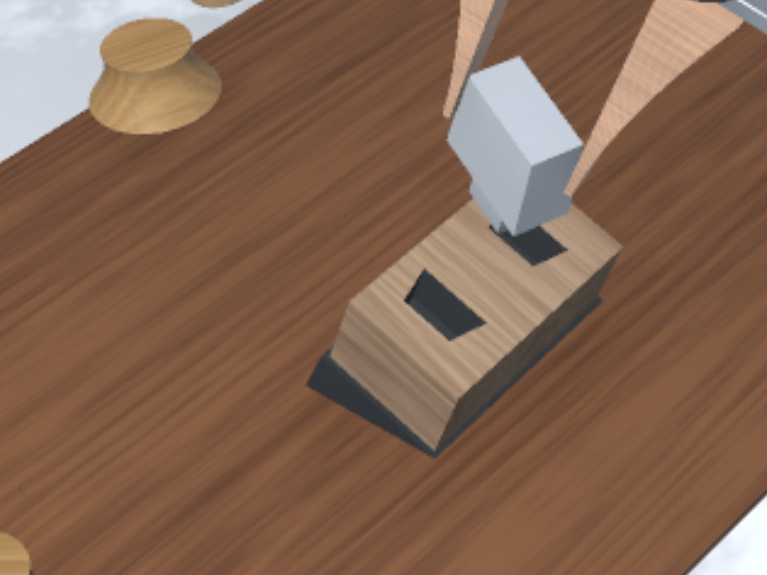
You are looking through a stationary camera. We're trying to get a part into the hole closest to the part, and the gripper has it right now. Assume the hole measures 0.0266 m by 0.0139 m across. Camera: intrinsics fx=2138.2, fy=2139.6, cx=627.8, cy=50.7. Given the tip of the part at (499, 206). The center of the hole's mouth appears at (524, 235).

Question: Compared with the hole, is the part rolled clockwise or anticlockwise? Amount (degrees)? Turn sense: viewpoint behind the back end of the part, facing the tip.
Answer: clockwise, 18°

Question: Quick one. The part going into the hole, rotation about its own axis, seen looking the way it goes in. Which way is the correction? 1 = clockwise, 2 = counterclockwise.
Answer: 2

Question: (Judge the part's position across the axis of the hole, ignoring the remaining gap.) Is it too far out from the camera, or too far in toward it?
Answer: Too far out from the camera, 5.8 mm.

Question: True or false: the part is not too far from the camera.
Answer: False
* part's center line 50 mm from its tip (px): (524, 112)
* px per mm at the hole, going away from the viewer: 2.5
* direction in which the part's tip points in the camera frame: [-0.20, 0.63, 0.75]
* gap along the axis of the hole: 1.0 mm
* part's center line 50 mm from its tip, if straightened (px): (538, 114)
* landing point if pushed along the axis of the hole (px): (498, 208)
